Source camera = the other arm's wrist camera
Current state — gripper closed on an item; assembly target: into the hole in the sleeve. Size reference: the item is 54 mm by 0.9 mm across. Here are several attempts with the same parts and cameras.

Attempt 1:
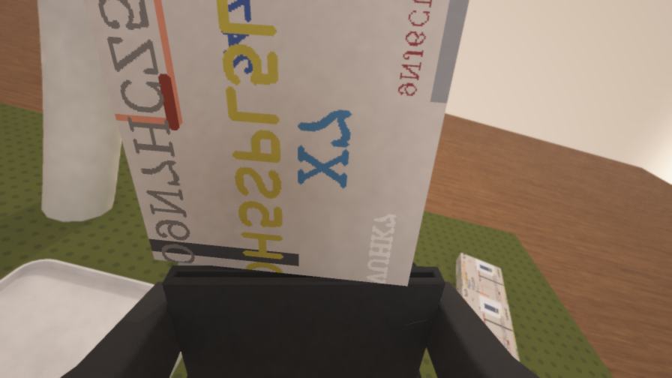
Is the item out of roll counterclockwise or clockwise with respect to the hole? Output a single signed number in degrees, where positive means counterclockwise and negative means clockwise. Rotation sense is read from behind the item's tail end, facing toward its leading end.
-8.5

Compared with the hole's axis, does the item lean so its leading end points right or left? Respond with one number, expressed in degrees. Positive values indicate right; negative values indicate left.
+0.1
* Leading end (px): [279, 271]

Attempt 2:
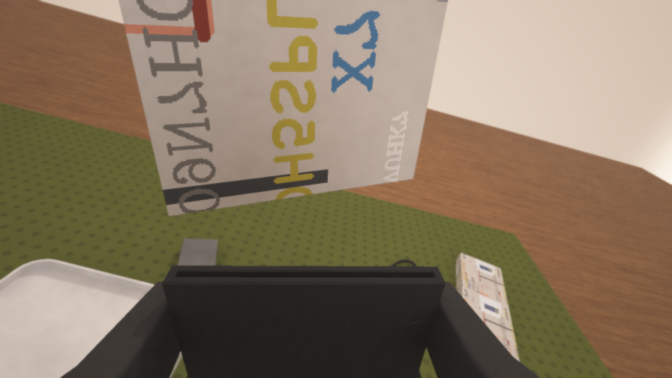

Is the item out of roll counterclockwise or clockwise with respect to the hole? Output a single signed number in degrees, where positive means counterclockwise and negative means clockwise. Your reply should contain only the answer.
+19.3

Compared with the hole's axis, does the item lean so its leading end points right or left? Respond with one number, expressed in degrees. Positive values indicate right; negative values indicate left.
0.0
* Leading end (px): [307, 194]

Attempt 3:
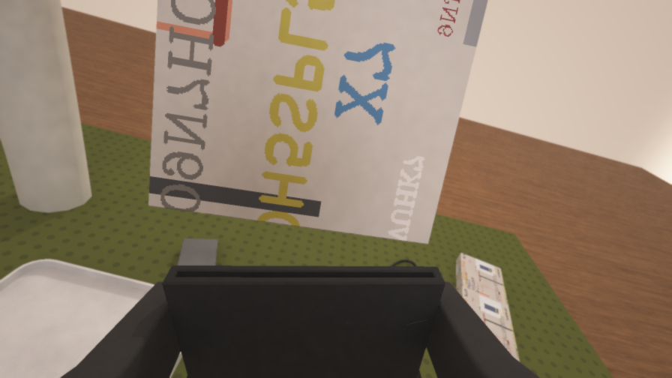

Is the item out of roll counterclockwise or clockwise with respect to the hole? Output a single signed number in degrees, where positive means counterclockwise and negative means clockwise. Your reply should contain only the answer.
-1.5

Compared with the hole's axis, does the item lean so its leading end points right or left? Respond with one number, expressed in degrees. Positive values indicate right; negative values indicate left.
-7.8
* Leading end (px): [294, 225]

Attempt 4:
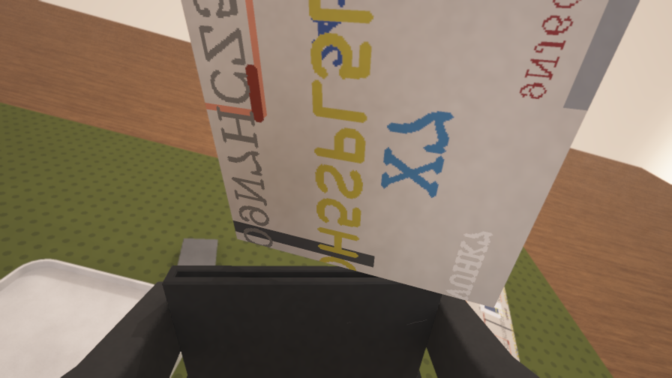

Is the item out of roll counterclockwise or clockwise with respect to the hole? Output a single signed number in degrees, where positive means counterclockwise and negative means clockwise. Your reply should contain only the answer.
-22.2

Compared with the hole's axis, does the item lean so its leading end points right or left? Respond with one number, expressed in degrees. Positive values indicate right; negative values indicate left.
+2.8
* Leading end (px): [352, 268]

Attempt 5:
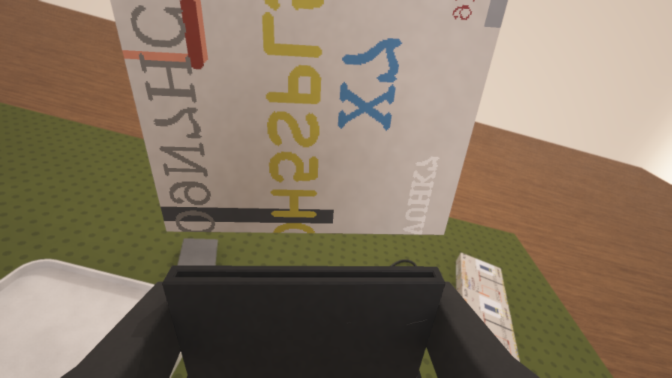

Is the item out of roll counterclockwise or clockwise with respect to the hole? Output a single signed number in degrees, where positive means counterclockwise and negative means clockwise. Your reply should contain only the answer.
0.0

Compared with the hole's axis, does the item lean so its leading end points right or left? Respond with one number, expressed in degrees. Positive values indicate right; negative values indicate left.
0.0
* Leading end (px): [310, 232]

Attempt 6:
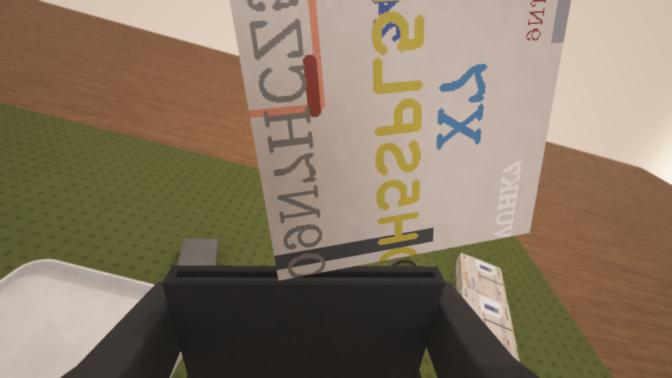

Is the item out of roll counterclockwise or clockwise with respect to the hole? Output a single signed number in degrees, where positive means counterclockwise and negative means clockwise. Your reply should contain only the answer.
+8.6

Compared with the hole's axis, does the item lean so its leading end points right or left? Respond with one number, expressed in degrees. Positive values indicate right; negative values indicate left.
+8.4
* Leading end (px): [411, 254]

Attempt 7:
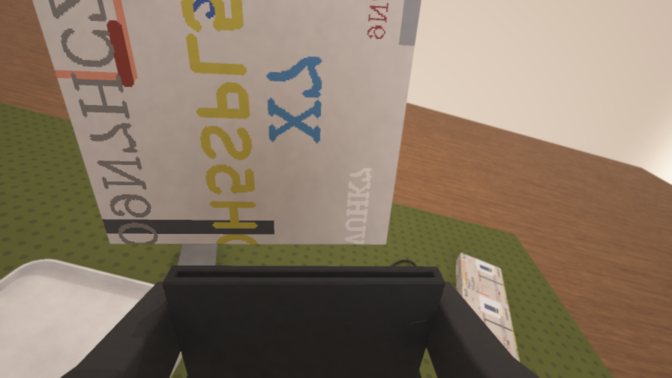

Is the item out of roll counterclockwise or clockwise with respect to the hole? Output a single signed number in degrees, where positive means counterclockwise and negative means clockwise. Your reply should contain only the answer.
+0.3

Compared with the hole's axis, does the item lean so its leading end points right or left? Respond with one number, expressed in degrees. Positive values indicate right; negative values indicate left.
0.0
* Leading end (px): [253, 243]

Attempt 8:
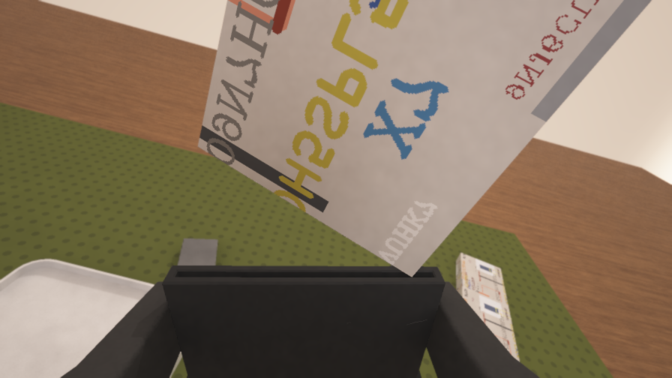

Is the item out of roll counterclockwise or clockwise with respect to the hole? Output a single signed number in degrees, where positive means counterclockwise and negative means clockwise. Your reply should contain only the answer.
-23.1

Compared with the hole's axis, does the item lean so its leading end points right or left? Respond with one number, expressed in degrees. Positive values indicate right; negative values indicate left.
-19.4
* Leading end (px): [302, 209]
